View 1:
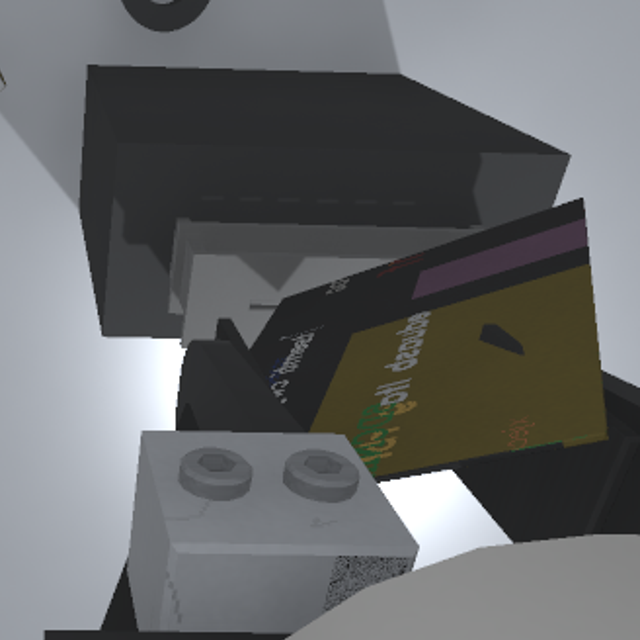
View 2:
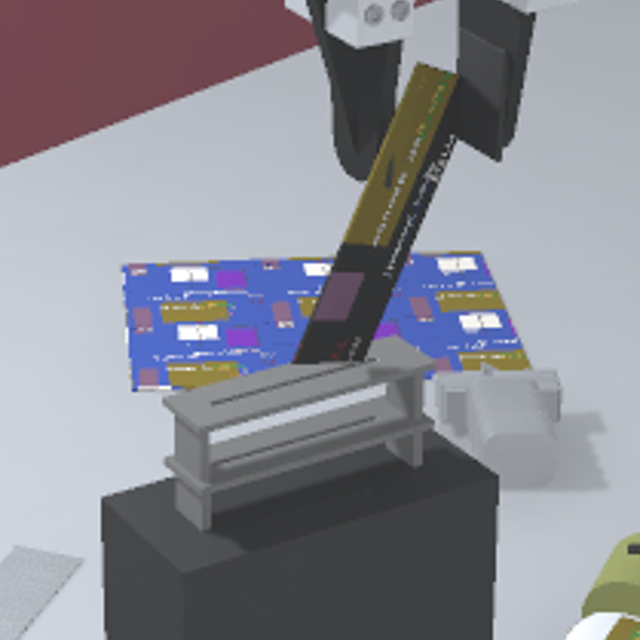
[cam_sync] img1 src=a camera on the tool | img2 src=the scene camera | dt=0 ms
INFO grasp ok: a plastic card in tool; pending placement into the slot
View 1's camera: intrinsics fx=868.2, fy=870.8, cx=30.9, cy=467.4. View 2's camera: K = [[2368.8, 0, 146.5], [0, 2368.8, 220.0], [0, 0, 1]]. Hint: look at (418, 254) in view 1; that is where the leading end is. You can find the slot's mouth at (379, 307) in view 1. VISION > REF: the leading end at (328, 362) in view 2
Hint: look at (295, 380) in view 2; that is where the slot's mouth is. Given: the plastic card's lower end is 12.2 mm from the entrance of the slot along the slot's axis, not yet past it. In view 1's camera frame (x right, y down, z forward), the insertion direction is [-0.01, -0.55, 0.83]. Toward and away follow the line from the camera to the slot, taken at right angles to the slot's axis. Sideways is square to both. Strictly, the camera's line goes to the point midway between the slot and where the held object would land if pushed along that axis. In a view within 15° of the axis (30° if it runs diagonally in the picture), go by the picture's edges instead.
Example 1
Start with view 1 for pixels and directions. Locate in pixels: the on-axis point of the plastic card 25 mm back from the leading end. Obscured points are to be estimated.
(402, 301)

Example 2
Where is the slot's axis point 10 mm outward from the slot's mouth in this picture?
(396, 327)

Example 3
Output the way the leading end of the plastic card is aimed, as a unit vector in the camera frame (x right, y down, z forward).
[0.45, -0.50, 0.74]

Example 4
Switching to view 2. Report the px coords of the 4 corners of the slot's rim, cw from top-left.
(211, 402), (373, 357), (377, 360), (214, 404)

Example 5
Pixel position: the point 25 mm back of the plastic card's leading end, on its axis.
(363, 279)

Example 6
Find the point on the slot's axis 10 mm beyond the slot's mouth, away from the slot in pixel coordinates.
(295, 348)

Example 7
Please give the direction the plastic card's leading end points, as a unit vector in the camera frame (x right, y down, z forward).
[-0.37, 0.92, 0.13]

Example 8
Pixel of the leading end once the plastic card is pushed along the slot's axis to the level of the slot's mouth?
(328, 402)

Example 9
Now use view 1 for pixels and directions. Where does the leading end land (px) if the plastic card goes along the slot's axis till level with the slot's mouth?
(395, 233)

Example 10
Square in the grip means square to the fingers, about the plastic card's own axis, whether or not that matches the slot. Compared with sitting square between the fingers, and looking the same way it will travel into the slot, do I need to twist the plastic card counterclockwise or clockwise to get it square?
clockwise

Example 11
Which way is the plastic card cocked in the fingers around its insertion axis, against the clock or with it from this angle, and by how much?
Against the clock, 32°

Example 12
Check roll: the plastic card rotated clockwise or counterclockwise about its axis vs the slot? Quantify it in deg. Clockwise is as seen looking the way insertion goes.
32° counterclockwise

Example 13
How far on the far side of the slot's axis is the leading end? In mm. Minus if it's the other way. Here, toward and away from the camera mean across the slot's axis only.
-11

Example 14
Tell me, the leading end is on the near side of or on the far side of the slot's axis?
near side

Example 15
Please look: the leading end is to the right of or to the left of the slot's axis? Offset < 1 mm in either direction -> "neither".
right

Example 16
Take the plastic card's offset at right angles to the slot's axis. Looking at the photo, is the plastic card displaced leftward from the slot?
No

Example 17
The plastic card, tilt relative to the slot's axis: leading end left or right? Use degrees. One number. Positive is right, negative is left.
18

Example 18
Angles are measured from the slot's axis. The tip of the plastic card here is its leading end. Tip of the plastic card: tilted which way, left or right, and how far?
18° to the right
